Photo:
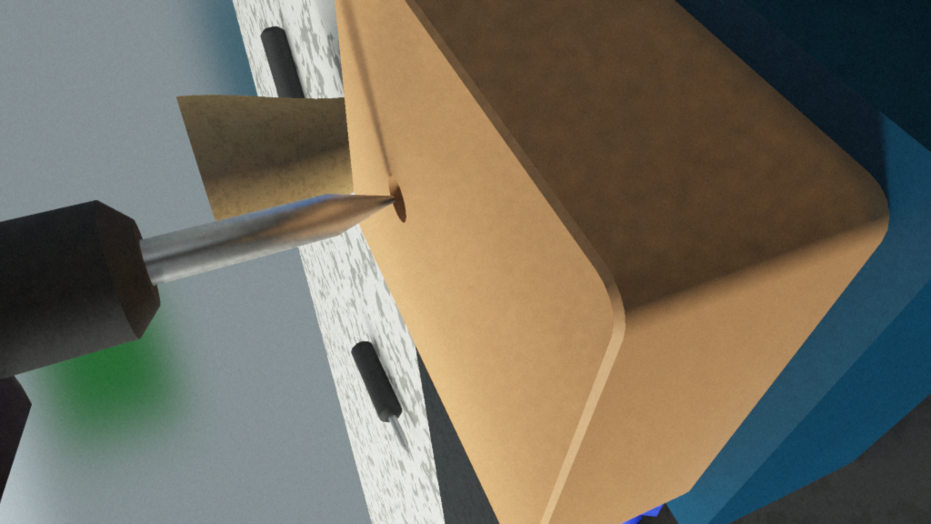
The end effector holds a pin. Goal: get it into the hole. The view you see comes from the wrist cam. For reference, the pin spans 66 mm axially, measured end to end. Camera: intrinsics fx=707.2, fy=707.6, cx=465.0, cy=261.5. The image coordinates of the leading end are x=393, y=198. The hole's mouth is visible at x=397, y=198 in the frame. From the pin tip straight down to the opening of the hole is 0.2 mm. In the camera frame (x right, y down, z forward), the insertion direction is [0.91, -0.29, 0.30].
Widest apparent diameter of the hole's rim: 50 px
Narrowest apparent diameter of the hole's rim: 12 px
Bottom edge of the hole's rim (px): x=404, y=222
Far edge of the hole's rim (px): x=391, y=200
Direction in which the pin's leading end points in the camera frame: [0.91, -0.27, 0.32]
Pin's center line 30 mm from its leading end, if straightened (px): x=13, y=305
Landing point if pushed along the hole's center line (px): x=395, y=198
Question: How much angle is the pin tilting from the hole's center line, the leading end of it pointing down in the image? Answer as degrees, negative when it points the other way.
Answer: +1
